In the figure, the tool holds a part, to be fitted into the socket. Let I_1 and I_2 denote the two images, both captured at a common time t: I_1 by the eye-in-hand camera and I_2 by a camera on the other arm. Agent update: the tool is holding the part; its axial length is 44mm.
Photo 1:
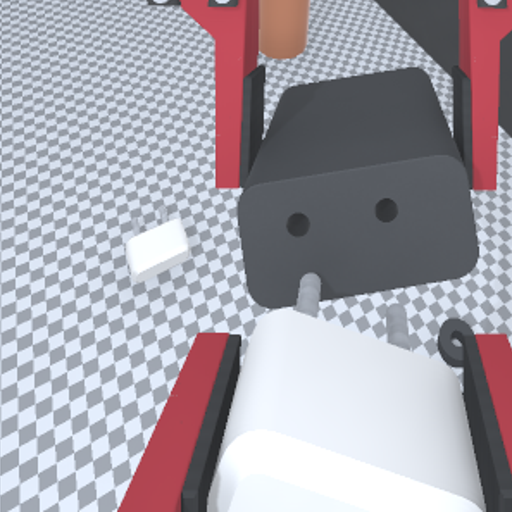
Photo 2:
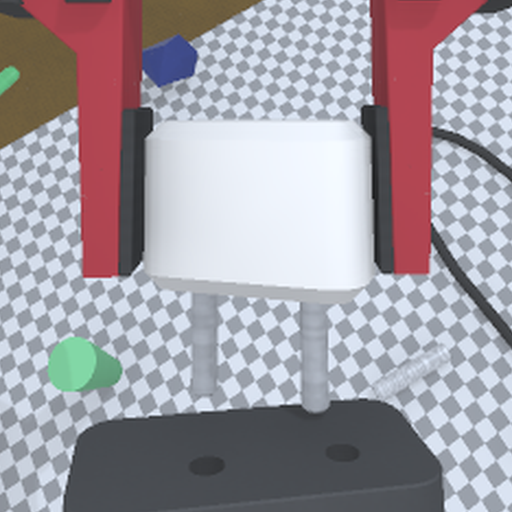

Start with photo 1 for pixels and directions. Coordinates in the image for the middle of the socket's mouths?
(342, 217)
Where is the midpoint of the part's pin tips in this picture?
(353, 296)
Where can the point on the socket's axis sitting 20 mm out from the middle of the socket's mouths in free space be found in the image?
(338, 283)
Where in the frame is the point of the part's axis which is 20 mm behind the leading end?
(351, 380)
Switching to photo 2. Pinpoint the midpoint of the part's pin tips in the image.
(258, 400)
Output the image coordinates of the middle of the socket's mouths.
(275, 459)
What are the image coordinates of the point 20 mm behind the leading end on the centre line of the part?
(257, 270)
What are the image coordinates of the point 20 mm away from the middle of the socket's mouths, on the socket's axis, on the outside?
(274, 306)
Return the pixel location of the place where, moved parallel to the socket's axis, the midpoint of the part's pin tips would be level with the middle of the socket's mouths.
(258, 408)
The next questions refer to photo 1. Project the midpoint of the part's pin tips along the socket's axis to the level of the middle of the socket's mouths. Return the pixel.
(353, 292)
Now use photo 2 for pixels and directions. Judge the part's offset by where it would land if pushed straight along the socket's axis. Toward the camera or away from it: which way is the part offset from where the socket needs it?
Away
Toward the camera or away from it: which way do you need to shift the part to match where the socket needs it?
Toward
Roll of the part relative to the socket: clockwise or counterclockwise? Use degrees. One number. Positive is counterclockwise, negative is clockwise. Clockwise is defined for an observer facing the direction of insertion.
-28.3
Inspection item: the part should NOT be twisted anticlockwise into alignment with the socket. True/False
False
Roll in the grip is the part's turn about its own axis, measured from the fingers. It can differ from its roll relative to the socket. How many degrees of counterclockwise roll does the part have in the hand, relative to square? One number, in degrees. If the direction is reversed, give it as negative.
-18.7
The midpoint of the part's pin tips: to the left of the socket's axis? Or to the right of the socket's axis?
Left
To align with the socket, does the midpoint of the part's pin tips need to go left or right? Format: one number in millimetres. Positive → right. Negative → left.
2.5
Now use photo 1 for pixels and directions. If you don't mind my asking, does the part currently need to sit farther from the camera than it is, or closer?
closer
